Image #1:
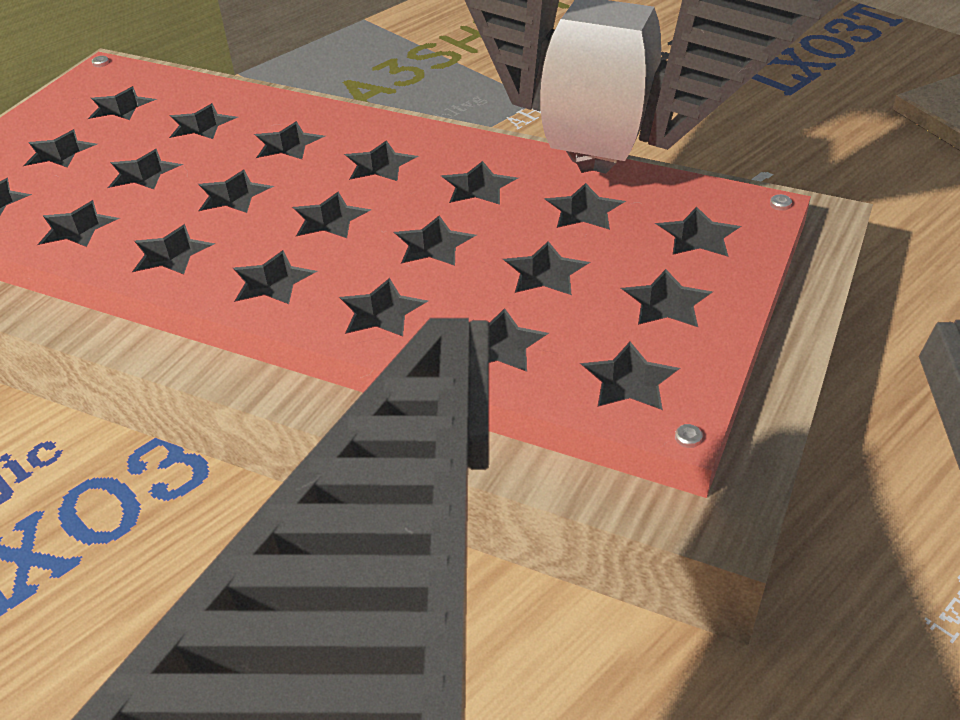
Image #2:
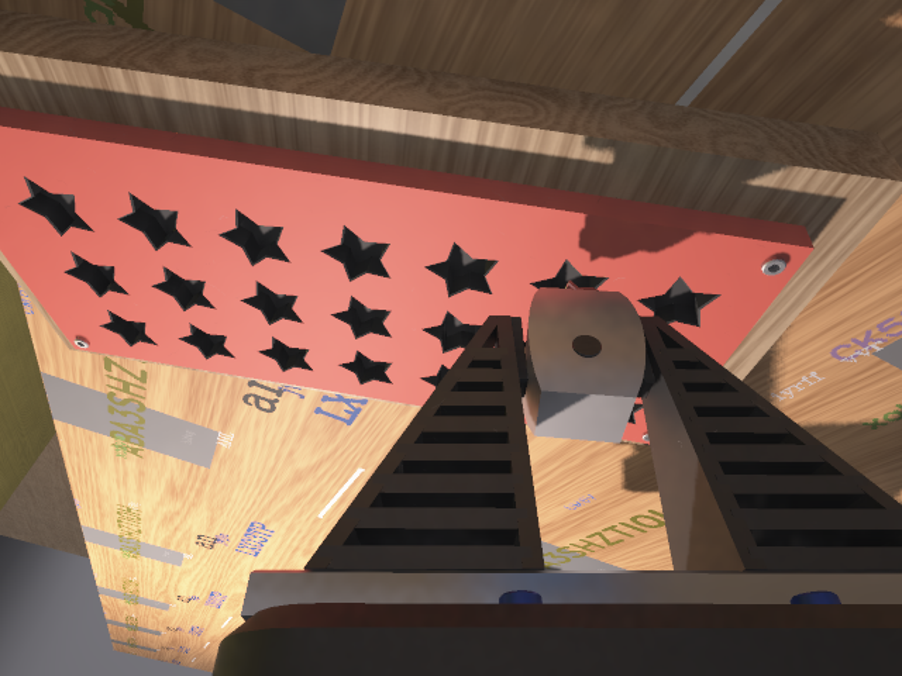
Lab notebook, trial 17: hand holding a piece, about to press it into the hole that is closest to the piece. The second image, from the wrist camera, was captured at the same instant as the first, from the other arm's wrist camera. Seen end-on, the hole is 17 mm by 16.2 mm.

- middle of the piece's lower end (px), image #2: (573, 295)
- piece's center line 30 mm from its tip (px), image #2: (581, 402)
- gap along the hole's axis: 7.5 mm
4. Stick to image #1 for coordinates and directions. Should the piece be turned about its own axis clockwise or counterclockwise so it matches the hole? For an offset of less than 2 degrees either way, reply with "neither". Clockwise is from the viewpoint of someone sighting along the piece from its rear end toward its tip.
clockwise
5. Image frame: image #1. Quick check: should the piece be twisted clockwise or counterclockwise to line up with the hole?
clockwise
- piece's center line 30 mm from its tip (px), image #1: (606, 30)
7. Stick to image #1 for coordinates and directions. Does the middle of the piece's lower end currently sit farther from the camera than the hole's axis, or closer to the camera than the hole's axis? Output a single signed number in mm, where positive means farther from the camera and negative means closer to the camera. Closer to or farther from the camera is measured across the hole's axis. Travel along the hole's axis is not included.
5.3
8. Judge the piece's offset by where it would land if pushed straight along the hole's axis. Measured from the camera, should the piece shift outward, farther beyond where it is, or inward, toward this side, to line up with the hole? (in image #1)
Inward
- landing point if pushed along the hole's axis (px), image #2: (573, 272)
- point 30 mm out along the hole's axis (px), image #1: (589, 82)
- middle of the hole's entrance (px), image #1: (584, 207)
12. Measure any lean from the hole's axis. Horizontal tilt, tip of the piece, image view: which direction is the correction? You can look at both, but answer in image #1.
Right
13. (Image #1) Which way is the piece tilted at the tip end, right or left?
Left
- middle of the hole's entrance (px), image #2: (569, 289)
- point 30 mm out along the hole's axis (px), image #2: (568, 393)
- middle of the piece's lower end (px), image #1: (592, 165)
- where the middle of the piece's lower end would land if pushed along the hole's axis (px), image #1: (590, 193)
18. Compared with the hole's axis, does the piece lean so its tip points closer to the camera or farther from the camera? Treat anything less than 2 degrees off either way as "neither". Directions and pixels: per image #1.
closer
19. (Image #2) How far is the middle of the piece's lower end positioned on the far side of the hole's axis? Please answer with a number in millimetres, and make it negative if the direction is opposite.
-5.4
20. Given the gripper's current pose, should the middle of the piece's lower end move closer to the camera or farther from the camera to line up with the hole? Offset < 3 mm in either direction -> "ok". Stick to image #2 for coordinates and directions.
farther
